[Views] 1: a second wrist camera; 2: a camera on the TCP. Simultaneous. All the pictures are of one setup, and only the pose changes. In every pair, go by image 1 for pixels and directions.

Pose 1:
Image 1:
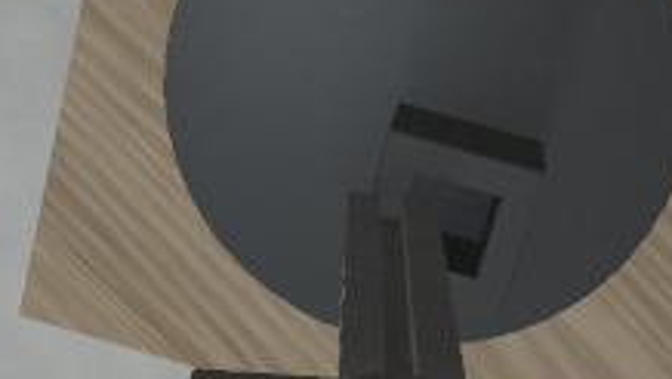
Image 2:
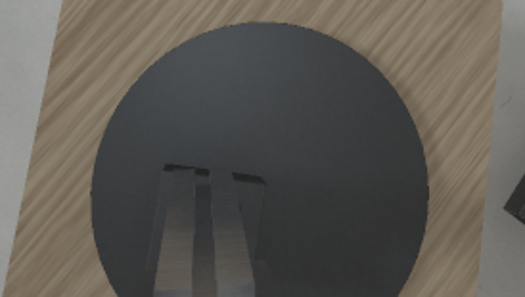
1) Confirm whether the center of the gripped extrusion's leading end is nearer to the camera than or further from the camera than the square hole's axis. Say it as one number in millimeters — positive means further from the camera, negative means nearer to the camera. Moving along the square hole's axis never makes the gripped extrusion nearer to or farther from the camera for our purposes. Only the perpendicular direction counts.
2.0
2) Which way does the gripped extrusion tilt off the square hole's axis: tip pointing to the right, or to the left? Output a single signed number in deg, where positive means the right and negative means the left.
-6
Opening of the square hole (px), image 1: (445, 225)
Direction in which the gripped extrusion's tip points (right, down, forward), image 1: [0.00, -0.24, 0.97]
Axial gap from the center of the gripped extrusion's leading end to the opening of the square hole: 5.8 mm

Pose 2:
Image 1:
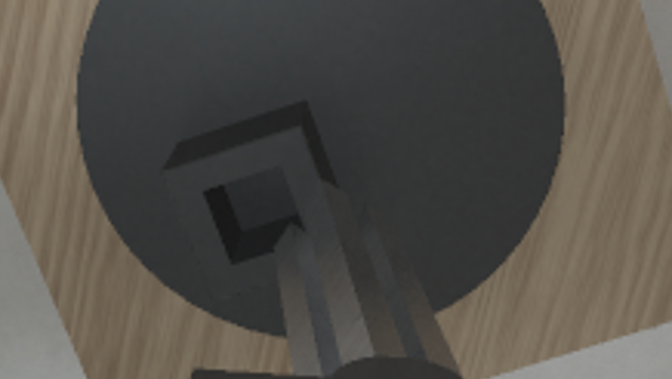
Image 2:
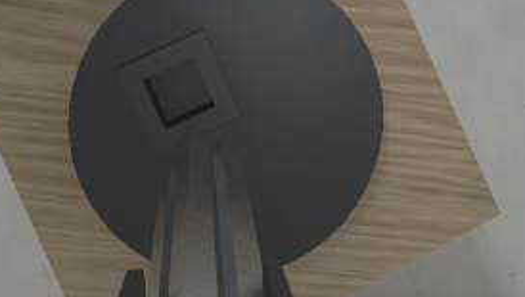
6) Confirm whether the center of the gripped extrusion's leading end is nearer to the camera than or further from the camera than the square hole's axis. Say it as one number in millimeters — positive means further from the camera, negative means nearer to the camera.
-7.7
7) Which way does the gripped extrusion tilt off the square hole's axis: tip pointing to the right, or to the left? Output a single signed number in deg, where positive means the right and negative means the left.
-7
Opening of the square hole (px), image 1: (255, 215)
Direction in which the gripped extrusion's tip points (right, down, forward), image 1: [-0.13, -0.24, 0.96]
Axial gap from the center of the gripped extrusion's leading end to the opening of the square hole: 24.3 mm

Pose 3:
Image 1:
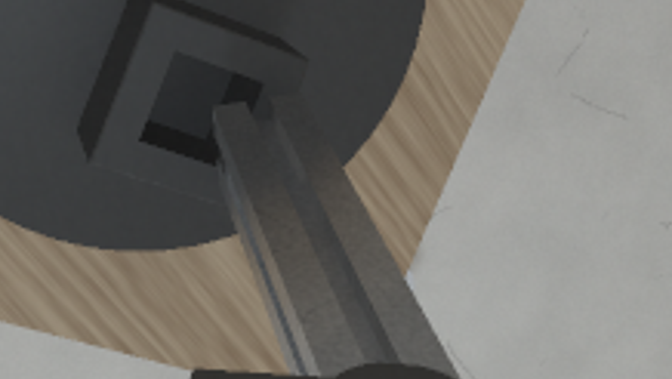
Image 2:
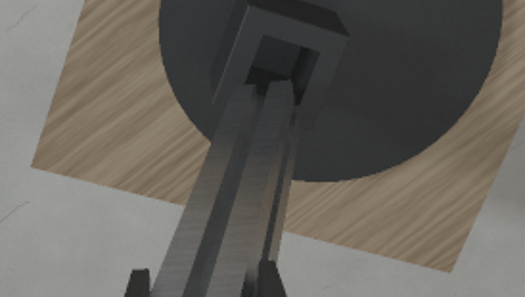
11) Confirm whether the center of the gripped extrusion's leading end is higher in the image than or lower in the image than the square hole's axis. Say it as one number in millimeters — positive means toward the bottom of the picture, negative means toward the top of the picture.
4.7
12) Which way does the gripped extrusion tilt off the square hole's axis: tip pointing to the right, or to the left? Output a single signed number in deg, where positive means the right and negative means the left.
1
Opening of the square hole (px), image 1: (202, 111)
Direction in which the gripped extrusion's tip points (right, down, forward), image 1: [-0.29, -0.45, 0.84]
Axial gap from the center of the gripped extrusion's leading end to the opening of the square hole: 3.3 mm

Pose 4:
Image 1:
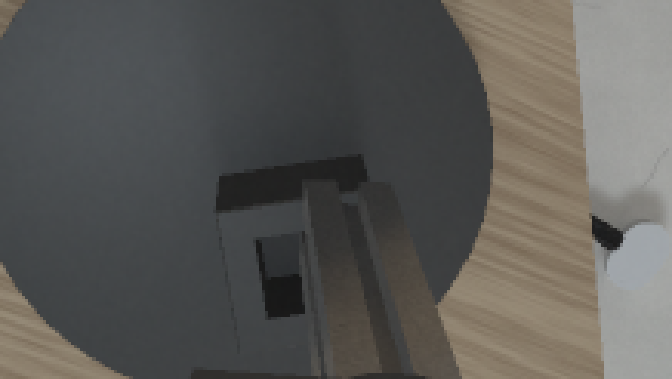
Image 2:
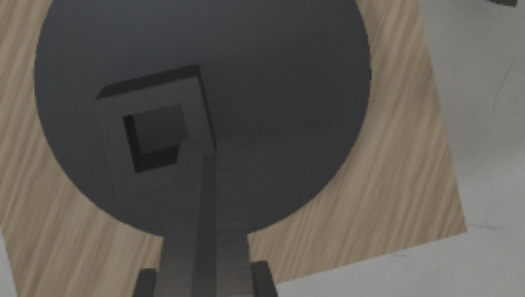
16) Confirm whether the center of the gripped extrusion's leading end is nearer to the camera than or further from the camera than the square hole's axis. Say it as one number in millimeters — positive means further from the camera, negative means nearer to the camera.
-12.6
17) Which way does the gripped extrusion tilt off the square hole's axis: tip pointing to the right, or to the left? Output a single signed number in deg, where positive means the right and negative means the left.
-1
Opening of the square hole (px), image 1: (304, 273)
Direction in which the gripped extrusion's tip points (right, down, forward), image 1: [-0.10, -0.27, 0.96]
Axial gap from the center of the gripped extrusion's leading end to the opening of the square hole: 10.1 mm
